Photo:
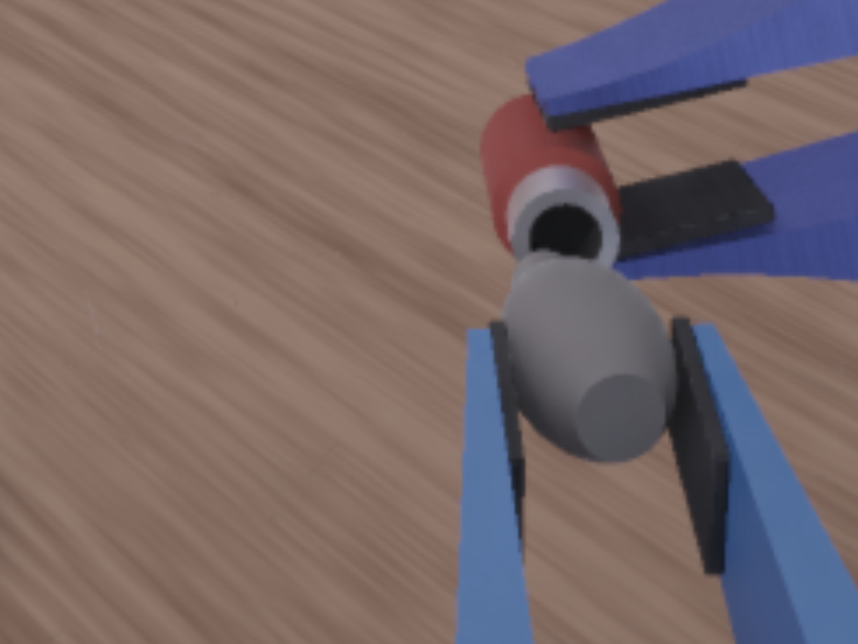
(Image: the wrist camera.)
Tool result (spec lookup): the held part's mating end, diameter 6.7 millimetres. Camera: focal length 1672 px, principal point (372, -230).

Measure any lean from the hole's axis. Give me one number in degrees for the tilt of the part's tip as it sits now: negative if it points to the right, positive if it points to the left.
+7°
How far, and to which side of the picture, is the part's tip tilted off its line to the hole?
7° to the left
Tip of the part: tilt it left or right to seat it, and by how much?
Right by 7°
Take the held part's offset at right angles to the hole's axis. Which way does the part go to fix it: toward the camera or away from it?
Toward the camera, 3 mm.
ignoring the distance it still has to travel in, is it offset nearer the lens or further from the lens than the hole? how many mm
further from the lens, 3 mm
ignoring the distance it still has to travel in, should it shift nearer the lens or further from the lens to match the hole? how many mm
nearer the lens, 3 mm
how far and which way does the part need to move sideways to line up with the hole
4 mm right
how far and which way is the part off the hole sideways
4 mm left
